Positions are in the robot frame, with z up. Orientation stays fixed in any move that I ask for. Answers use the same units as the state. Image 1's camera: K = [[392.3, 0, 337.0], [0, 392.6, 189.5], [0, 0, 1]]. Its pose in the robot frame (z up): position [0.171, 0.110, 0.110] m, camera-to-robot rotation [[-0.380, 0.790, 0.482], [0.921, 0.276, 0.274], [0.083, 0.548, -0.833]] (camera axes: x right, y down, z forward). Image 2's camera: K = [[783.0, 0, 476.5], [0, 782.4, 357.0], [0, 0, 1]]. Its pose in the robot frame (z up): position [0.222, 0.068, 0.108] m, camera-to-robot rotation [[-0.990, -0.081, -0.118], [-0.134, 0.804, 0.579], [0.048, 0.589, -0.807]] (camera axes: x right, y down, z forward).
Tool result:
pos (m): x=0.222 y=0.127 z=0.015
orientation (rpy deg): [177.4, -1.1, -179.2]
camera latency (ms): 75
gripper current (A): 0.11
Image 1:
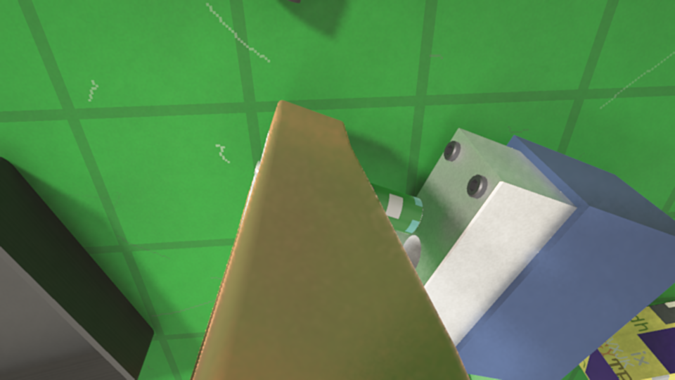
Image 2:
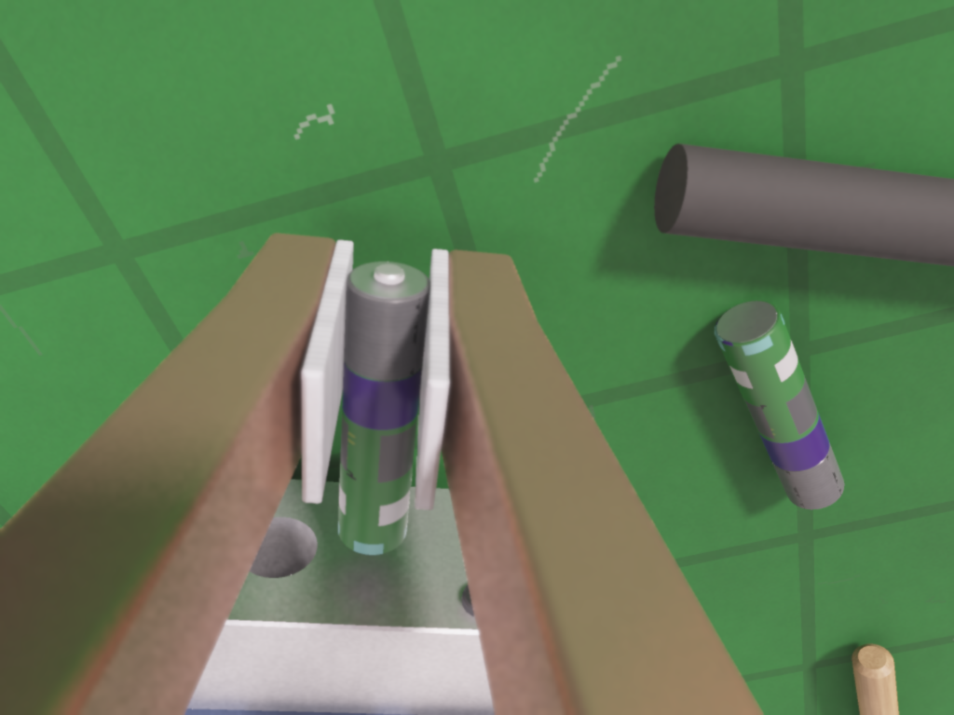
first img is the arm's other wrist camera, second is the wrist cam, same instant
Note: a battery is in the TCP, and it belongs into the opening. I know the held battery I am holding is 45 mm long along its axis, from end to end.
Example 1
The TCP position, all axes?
x=0.222 y=0.127 z=0.015
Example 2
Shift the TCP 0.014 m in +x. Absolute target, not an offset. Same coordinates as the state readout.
x=0.236 y=0.127 z=0.015
